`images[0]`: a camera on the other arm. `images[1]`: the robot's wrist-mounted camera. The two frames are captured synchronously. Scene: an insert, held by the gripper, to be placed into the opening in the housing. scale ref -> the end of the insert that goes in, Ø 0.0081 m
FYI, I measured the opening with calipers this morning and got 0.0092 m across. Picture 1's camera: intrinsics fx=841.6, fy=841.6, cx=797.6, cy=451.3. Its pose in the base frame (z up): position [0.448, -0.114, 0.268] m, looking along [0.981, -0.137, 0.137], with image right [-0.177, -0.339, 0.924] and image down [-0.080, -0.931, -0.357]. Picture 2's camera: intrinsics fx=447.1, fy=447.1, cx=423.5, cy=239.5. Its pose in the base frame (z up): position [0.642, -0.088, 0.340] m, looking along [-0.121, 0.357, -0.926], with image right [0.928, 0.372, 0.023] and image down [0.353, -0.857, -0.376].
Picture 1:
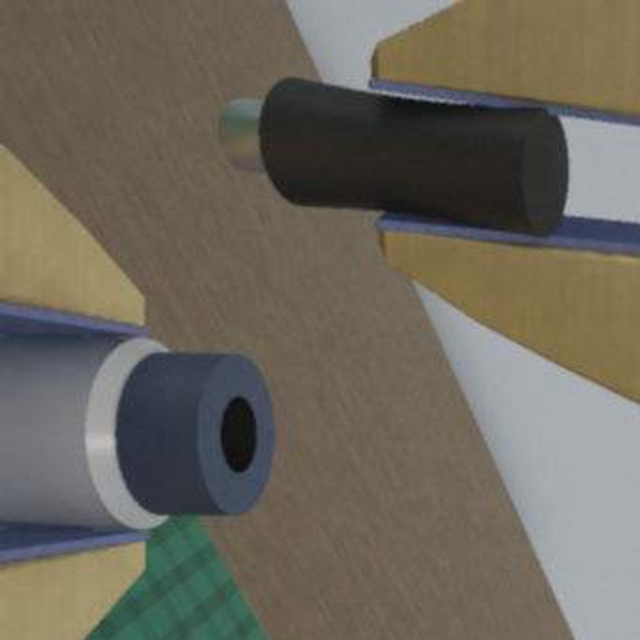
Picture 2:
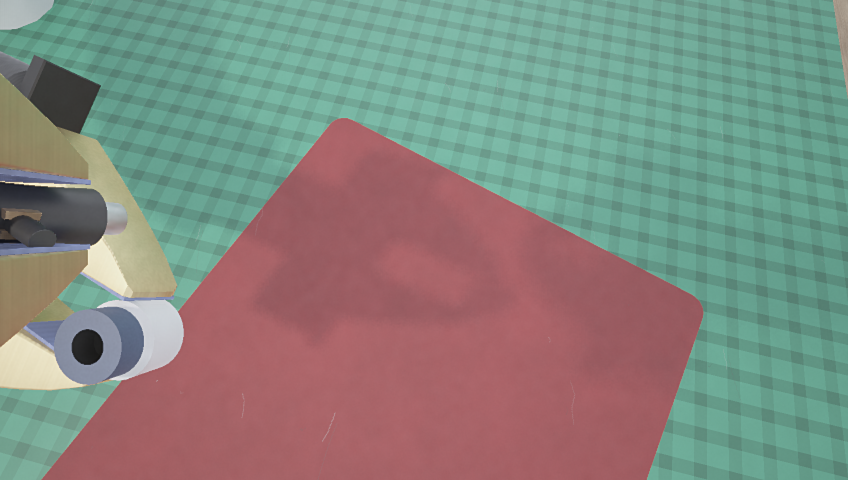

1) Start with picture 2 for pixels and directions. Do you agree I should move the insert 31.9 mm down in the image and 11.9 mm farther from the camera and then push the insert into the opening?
No. Swing the insert's rear end 15° closer to the camera, pivoting on its tip. Then make that move, and guide it straight in.
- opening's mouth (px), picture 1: [239, 434]
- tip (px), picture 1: [243, 136]
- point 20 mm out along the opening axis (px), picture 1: [419, 436]
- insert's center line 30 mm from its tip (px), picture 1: [501, 168]
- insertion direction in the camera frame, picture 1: [-0.98, -0.01, -0.18]
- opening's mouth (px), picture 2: [87, 347]
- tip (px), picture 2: [117, 219]
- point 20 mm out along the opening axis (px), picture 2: [6, 365]
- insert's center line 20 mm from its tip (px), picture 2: [21, 213]
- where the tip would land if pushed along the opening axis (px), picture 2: [125, 219]
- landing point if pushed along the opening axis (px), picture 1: [219, 134]
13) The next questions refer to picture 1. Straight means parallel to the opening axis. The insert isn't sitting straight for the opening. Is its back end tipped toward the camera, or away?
Toward
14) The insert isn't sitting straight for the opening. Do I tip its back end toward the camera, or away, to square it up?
Away
